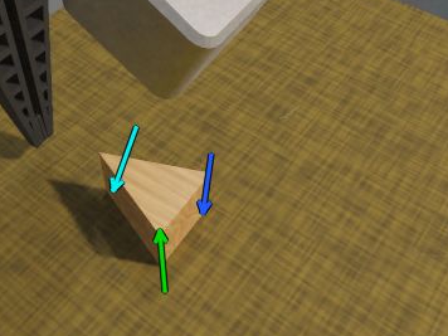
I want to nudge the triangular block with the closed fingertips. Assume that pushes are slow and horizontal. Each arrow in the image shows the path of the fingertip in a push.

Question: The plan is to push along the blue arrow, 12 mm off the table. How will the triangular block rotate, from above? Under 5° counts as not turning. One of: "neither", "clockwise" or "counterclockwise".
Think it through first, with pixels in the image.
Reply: The push goes from (211, 154) to (203, 212).
In the image, it goes mostly down.
The center of mass is at (156, 204).
The push's line passes right of the center of mass.
Pushing down, right of the center of mass, turns it clockwise.
Answer: clockwise
